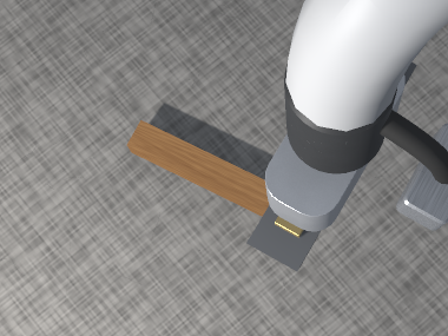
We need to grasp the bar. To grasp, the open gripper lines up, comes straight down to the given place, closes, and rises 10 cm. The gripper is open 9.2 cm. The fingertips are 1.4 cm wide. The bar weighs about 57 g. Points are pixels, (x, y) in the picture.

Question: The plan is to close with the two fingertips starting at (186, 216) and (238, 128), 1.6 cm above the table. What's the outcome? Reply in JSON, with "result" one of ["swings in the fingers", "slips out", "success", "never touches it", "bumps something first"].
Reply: {"result": "success"}
